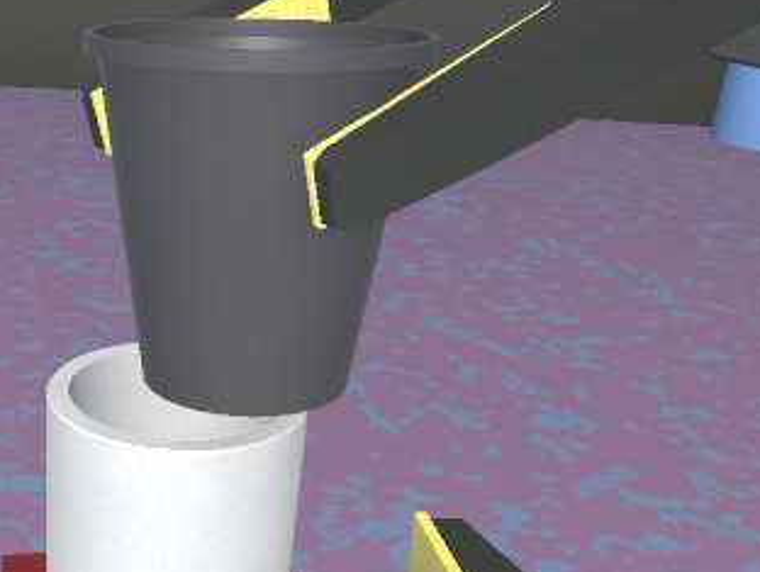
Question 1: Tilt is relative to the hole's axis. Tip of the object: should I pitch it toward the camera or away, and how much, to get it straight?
Away, 2.1°

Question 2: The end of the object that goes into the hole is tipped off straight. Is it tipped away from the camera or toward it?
toward

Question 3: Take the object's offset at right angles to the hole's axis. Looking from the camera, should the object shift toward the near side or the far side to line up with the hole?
Far side

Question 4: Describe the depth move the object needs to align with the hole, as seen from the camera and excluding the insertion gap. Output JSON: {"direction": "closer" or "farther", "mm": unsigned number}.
{"direction": "farther", "mm": 9}

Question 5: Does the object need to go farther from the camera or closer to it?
Farther from the camera, by 9 mm.

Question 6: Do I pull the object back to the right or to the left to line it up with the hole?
left

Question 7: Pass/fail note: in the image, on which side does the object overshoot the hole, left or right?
Right

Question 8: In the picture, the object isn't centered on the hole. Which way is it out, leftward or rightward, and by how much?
Rightward, 9 mm

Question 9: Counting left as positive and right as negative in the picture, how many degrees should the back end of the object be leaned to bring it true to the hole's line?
-2.2°
